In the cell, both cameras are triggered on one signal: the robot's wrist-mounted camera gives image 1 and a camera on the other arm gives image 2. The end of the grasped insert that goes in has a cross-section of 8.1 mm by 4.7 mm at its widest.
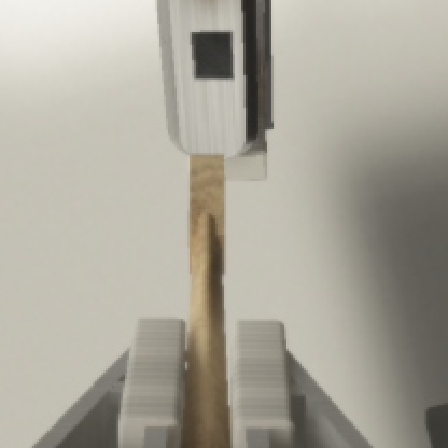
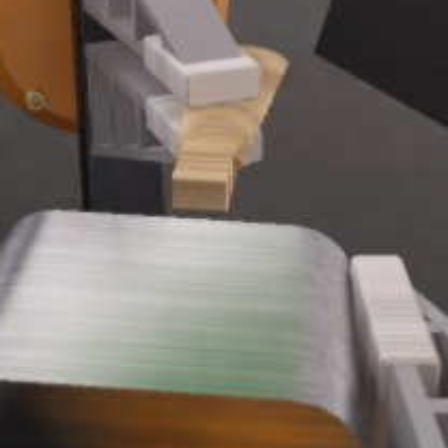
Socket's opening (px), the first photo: (213, 56)
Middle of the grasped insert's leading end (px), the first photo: (207, 172)
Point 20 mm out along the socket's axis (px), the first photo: (212, 146)
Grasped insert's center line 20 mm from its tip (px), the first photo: (207, 285)
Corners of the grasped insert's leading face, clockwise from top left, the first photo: (191, 154), (223, 153), (223, 191), (192, 191)
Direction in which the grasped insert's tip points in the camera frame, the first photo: [-0.04, -0.69, 0.72]
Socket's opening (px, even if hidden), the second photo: (158, 269)
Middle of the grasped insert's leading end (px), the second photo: (199, 194)
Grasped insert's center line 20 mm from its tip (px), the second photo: (214, 144)
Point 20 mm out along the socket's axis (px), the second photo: (174, 203)
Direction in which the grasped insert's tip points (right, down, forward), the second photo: [-0.10, 0.26, -0.96]
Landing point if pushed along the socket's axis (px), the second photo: (184, 265)
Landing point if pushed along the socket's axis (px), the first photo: (209, 73)

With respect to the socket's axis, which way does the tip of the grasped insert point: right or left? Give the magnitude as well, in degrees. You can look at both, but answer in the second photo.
Left, 2 degrees

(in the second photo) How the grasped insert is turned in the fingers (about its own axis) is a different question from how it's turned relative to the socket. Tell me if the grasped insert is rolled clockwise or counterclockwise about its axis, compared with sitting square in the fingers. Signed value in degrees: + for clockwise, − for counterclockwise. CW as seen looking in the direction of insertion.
-2

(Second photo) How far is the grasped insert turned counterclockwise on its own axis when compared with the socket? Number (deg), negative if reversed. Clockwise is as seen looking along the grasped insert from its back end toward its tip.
-2

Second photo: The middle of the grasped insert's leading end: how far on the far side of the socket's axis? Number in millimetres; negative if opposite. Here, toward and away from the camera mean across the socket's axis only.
-1.3

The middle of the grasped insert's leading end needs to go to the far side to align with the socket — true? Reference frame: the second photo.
Yes

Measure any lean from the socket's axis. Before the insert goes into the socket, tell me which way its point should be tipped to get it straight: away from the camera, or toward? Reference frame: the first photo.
Away
